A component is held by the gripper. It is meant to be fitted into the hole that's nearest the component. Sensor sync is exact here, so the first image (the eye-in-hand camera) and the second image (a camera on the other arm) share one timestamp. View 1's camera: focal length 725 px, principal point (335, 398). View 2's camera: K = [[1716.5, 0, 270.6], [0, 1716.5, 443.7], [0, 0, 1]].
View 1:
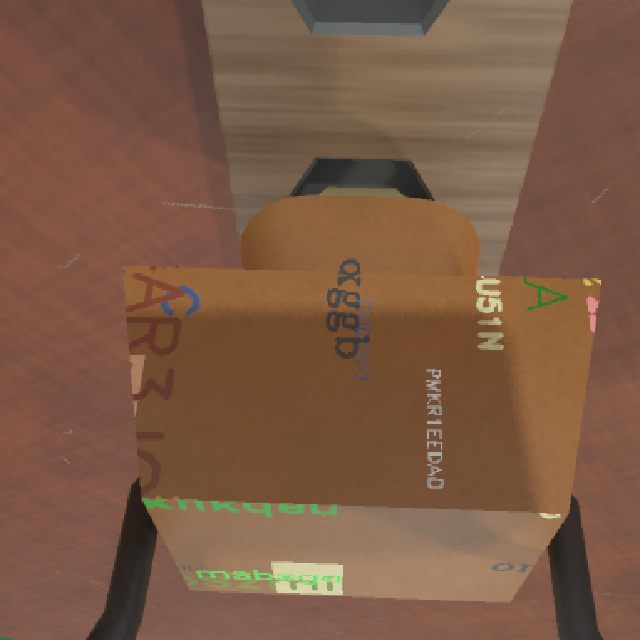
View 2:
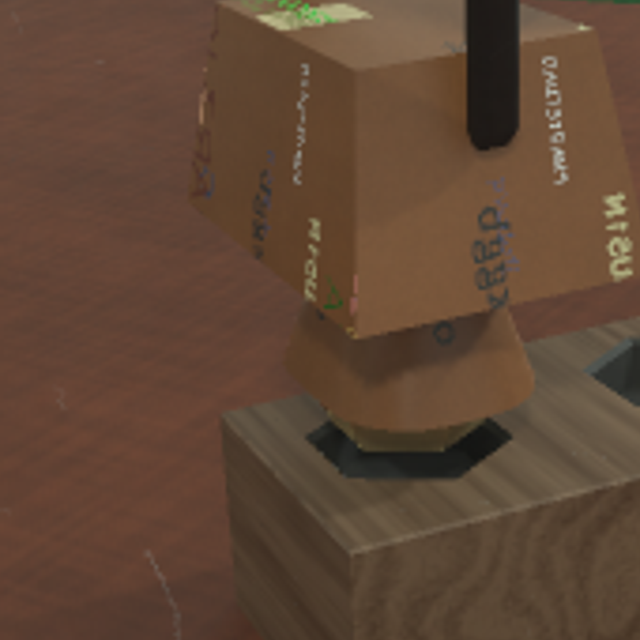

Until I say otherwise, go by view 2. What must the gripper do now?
It's lined up and straight, so slide it straight in.
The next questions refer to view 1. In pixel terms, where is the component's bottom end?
(360, 231)
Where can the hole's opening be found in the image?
(360, 221)
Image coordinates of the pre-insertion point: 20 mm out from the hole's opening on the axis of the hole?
(357, 314)
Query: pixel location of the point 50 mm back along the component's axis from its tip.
(352, 512)
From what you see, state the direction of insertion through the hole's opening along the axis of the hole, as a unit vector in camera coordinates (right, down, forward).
[0.04, -0.84, 0.54]
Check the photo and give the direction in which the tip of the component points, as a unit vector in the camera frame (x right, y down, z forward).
[0.04, -0.84, 0.54]
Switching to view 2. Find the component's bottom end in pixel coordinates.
(407, 422)
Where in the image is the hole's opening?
(408, 436)
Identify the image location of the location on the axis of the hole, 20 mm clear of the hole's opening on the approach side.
(403, 302)
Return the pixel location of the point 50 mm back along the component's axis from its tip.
(395, 62)
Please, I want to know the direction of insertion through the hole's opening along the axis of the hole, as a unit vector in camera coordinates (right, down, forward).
[0.07, 0.89, 0.44]
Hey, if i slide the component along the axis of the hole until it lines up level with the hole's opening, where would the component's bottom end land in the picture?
(408, 436)
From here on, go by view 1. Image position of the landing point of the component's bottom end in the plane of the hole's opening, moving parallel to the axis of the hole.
(360, 221)
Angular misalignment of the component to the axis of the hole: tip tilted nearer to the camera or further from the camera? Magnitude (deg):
0 deg
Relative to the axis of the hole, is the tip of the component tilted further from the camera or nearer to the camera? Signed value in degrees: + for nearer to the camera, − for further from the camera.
0
